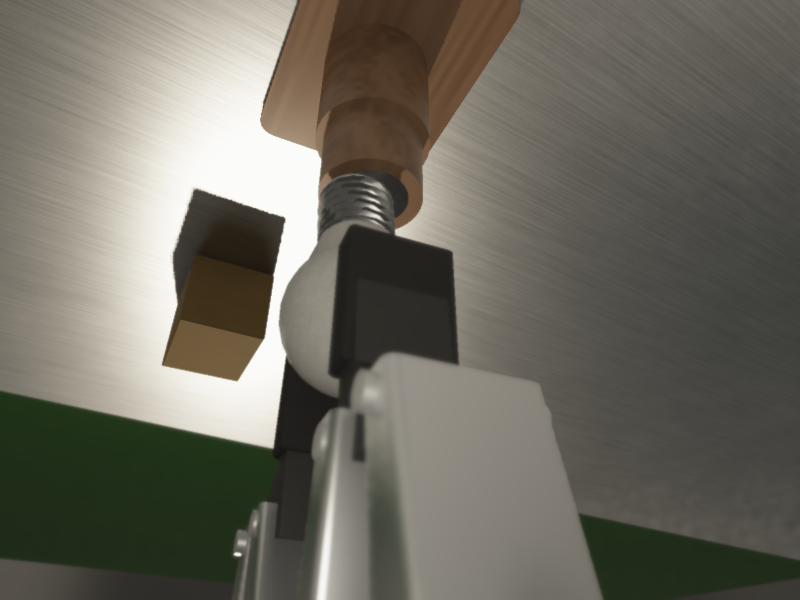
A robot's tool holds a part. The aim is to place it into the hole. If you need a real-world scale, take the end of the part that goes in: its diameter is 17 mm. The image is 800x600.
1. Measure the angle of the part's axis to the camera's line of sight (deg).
37 degrees

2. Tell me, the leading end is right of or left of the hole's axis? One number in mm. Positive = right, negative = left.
-3.3

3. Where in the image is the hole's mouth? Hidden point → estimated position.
(370, 198)

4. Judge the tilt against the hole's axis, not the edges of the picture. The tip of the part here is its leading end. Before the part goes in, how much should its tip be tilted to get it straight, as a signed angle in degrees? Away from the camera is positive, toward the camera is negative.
-9°

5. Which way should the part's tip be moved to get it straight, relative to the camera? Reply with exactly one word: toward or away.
toward

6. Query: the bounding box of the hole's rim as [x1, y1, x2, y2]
[332, 170, 408, 224]

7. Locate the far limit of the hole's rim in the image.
(368, 224)

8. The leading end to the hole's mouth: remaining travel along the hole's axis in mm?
3.5 mm

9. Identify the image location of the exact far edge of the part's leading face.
(354, 229)

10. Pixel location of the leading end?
(355, 202)

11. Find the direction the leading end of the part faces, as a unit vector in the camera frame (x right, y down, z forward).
[-0.07, -0.72, 0.69]

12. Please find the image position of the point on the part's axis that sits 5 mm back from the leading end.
(355, 216)

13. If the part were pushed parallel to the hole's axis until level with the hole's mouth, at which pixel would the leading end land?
(356, 191)

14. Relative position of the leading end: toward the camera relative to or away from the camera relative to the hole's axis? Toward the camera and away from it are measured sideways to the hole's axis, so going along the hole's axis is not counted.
toward

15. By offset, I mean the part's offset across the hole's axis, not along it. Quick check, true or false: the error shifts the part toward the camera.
True

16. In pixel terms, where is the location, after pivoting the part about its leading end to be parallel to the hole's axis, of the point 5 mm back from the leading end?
(354, 219)

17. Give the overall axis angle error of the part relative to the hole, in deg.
10 degrees
